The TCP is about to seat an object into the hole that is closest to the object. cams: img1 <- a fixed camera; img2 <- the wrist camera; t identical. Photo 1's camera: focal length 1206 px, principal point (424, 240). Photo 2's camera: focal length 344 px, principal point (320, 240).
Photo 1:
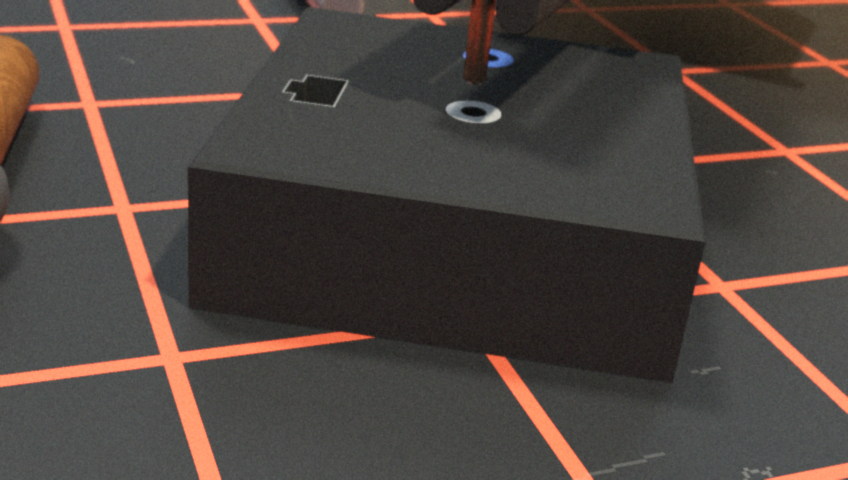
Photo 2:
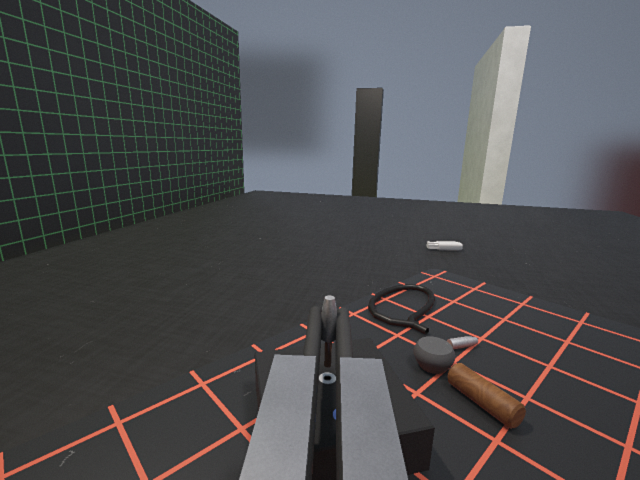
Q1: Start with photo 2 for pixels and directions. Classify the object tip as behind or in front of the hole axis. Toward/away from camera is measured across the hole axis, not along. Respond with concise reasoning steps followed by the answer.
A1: Photo 2: tip at (327, 366), hole at (327, 378)
Photo 1: tip at (474, 81), hole at (473, 111)
Let g be the gap along the axis, d the offset away from photo 2's camera, and s the offset to the right in photo 2
s ≈ -0.1 mm
In photo 2 it looks 6.1 mm out along the axis: 0.79 g + 0.61 d = 6.1
In photo 1 it looks 5.1 mm out along the axis: 0.92 g - 0.36 d + 0.13 s = 5.1
Solving: g = 6.3 mm, d = 1.9 mm
=> Behind
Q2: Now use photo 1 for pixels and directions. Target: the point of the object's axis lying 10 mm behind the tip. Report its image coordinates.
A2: (480, 25)
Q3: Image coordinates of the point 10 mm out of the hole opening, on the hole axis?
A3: (480, 57)
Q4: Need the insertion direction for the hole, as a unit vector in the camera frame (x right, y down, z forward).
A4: [-0.09, 0.87, 0.48]
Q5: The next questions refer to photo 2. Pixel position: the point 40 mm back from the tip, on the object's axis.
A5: (329, 301)
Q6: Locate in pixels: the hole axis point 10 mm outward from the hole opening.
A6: (327, 362)
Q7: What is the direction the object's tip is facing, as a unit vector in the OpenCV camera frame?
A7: [-0.02, 0.96, 0.27]
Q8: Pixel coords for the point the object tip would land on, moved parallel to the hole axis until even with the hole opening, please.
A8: (327, 375)
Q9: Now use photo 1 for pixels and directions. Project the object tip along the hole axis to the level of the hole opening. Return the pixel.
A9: (470, 115)
